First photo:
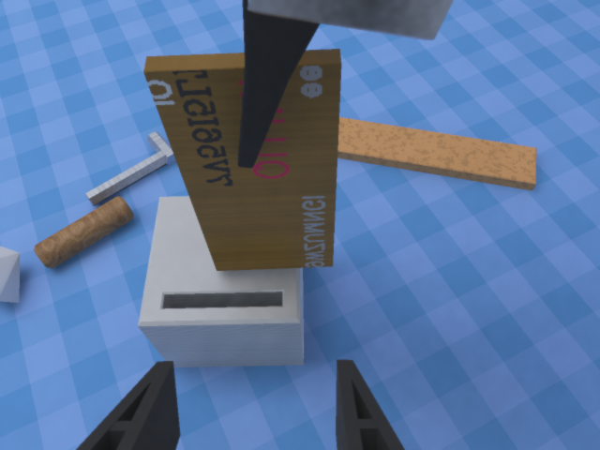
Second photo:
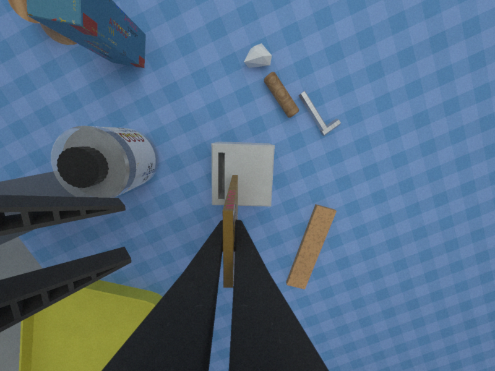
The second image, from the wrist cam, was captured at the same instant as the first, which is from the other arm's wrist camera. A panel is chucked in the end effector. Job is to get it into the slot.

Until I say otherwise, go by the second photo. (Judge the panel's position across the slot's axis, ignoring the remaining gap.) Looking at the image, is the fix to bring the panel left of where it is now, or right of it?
The fix is to bring it left.
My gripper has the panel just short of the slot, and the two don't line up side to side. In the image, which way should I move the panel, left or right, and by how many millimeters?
Left, 12.6 mm
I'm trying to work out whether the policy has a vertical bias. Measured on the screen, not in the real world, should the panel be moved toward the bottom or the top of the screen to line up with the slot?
Top
